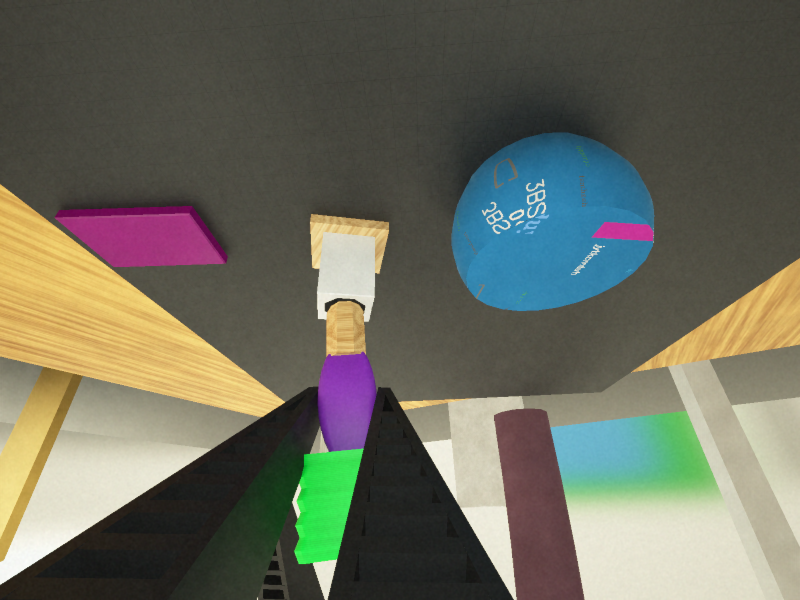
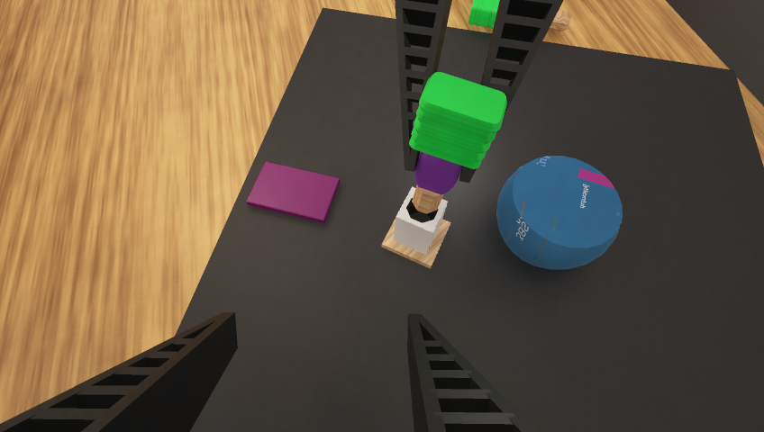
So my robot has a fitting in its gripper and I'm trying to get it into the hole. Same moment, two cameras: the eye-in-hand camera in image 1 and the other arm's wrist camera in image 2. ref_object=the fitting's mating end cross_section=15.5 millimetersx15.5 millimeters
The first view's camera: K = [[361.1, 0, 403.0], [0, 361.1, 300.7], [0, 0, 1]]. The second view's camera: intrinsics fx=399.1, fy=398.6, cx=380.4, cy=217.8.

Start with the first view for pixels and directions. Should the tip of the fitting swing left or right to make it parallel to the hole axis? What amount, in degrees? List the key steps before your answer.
Tip at (345, 308)
50 mm back along its center line: (348, 426)
If it were straight, that would be at (338, 426)
The difference has a component of 10.0 px right
At about 2.75 px/mm, that's 10.0 / 2.75 = 3.6 mm
Its back end leans asin(3.6 / 50) = 4° that way, so its tip points left
Answer: right, 4 deg
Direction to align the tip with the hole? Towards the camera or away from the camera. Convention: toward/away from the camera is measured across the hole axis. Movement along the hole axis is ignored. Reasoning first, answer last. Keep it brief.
The first view: tip at (345, 308), hole at (344, 308)
The second view: tip at (424, 204), hole at (422, 208)
Let g be the gap along the axis, d the offset away from the first view's camera, and s the offset to the right in the first view
s ≈ 0.2 mm
In the first view it looks -0.2 mm out along the axis: 0.88 g + 0.48 d = -0.2
In the second view it looks 2.9 mm out along the axis: 0.51 g - 0.85 d - 0.16 s = 2.9
Solving: g = 1.2 mm, d = -2.7 mm
Answer: away
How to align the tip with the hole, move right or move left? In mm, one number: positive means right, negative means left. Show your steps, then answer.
Tip at (345, 308), hole at (344, 308)
Gap along the axis ≈ 1.3 mm
Pushed straight in, it lands at (345, 305)
Its miss has a component of 0.5 px right
Scale that way ≈ 2.29 px/mm
Offset = 0.5 / 2.29 = 0.2 mm
Answer: -0.2
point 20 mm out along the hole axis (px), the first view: (342, 350)
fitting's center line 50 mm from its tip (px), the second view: (443, 154)
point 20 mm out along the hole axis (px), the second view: (426, 190)
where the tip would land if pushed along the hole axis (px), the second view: (424, 205)
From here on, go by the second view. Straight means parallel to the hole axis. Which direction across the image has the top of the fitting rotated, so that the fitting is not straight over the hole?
Right
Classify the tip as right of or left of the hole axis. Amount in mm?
right, 0.7 mm
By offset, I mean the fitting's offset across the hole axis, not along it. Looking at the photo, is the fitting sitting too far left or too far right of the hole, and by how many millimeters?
Too far right, 0.7 mm
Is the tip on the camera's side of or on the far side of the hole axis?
far side
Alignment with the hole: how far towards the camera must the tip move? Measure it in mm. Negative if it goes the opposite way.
+2.7
